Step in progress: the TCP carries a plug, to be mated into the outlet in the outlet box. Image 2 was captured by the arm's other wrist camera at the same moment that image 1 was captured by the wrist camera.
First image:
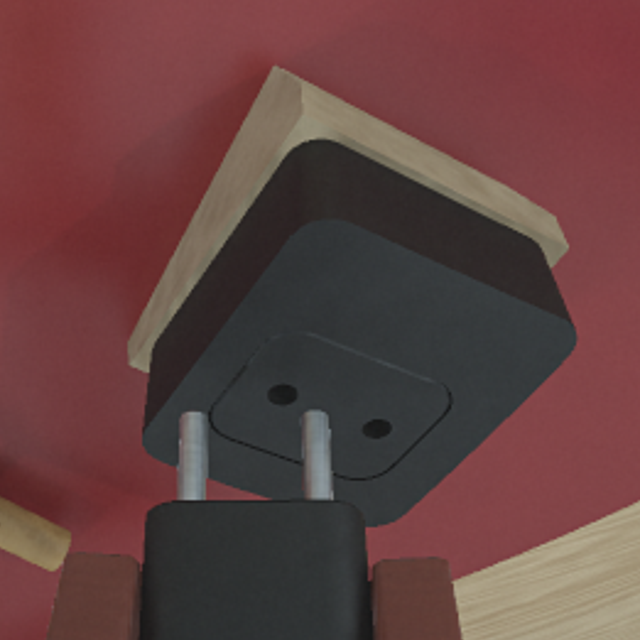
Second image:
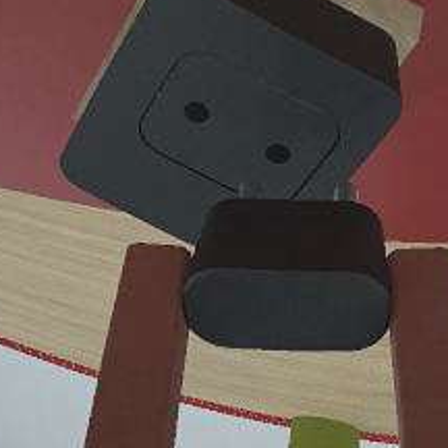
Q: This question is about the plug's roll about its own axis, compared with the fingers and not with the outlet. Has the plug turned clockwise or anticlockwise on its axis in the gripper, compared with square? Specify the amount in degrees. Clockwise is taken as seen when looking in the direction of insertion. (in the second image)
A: 0°
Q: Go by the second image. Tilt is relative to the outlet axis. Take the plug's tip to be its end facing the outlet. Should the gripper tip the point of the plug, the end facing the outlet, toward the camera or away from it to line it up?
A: Toward the camera
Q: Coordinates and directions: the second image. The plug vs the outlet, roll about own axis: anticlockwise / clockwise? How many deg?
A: anticlockwise, 31°
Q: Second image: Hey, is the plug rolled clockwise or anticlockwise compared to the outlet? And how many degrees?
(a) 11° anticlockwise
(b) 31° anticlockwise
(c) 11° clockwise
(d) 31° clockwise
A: b
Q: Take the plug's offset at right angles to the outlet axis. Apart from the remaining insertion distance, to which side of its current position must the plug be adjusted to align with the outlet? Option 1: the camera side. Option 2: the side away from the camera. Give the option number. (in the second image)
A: 1
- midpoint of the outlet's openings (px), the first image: [330, 412]
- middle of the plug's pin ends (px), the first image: [254, 415]
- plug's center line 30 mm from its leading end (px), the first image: [255, 592]
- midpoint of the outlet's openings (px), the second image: [237, 133]
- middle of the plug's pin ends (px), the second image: [298, 189]
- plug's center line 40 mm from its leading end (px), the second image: [286, 306]
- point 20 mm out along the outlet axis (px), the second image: [223, 197]
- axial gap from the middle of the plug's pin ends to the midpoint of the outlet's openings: 7.4 mm
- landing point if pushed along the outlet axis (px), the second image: [300, 166]
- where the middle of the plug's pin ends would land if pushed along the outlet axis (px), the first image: [254, 382]
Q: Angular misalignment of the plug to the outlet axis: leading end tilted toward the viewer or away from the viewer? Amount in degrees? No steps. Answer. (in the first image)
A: toward, 12°
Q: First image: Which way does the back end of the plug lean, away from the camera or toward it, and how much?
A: Away from the camera, 12 degrees.
